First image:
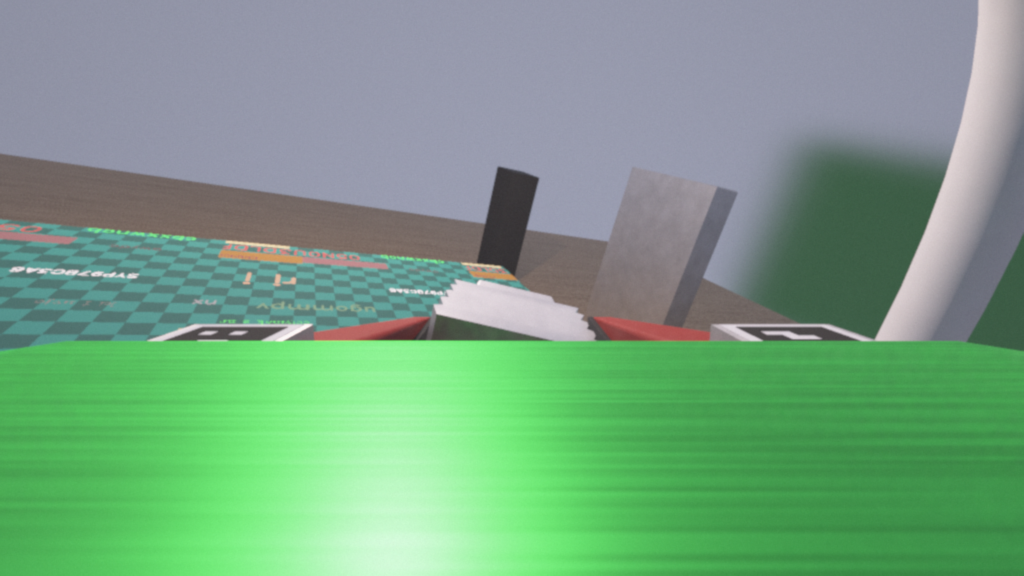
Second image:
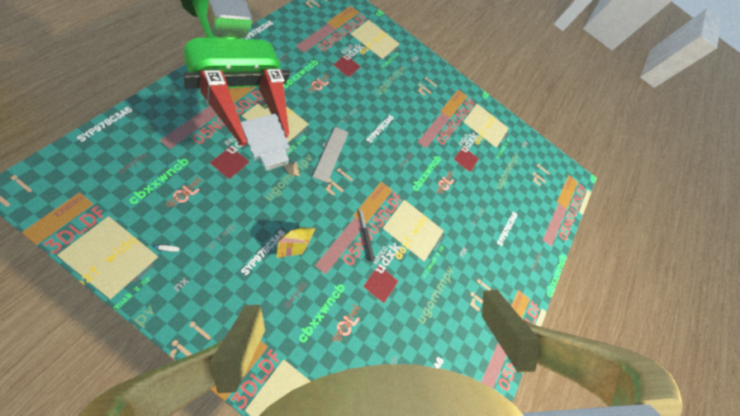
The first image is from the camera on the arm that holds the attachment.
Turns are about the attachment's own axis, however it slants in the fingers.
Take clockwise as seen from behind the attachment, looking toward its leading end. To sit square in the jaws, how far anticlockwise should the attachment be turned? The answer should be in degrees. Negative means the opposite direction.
+14
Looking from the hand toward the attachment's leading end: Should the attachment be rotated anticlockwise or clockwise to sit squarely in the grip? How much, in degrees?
Anticlockwise, 14°
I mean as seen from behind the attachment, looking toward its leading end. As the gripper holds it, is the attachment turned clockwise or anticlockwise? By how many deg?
Clockwise, 14°
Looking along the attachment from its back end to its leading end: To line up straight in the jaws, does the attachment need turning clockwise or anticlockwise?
Anticlockwise
